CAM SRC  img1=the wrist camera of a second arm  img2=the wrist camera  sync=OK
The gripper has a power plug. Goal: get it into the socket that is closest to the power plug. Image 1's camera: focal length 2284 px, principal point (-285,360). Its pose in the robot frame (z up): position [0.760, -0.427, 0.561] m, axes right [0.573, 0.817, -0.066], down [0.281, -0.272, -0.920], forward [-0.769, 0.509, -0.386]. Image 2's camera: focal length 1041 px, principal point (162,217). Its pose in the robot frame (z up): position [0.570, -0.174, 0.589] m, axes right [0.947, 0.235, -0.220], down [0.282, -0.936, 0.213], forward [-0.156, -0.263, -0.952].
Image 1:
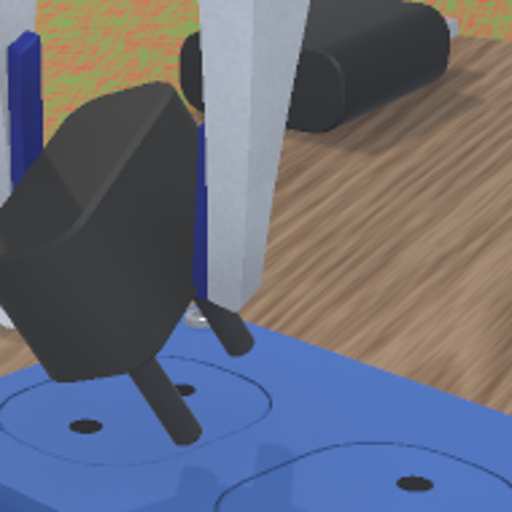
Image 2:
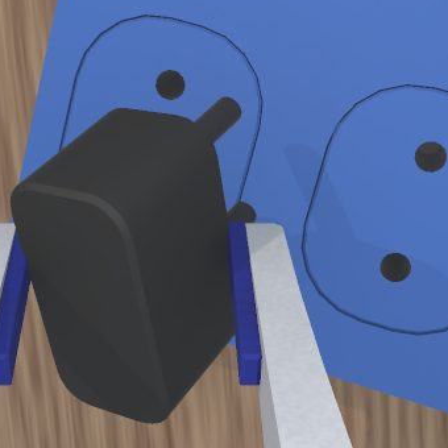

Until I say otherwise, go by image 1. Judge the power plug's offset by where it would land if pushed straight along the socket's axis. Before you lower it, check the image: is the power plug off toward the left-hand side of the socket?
No
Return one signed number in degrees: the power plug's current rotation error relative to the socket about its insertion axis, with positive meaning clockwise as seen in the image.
-15.4
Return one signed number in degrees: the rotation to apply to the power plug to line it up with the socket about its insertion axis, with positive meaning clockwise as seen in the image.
15.4
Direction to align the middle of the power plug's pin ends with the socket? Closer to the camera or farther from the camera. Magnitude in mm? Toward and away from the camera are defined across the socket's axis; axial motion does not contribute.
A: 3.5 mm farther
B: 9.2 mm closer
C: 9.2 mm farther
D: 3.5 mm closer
C
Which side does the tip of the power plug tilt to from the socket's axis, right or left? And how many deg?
right, 29.4 degrees
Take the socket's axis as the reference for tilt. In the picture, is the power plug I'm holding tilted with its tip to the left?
No
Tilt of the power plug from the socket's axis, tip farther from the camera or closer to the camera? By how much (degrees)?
farther, 9.0 degrees
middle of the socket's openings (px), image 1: (133,407)
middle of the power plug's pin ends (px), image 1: (217,393)
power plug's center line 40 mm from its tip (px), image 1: (74,174)
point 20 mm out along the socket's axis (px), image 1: (133,281)
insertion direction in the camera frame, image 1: [0.07, 0.92, 0.39]
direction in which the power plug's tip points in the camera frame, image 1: [0.56, 0.74, 0.36]
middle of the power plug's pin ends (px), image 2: (238,161)
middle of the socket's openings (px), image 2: (156,140)
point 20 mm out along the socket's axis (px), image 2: (126,159)
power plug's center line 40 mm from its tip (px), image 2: (92,307)
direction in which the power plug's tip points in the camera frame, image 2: [0.54, -0.52, 0.66]
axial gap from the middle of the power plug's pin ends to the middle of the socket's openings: 6.6 mm
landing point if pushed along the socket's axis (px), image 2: (244,154)
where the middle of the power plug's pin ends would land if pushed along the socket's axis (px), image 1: (216,435)
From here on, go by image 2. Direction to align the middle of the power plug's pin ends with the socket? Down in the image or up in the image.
up
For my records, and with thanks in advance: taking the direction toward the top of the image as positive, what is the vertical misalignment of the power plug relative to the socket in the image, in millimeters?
-2.0 mm
